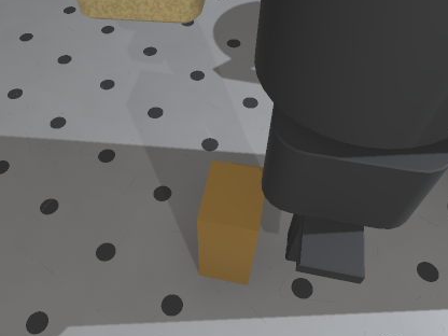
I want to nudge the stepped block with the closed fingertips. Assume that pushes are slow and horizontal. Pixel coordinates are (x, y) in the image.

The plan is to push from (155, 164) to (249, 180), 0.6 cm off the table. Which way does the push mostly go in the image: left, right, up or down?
right

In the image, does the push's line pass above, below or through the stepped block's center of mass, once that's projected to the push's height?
Above it

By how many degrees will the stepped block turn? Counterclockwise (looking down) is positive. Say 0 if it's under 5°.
-26
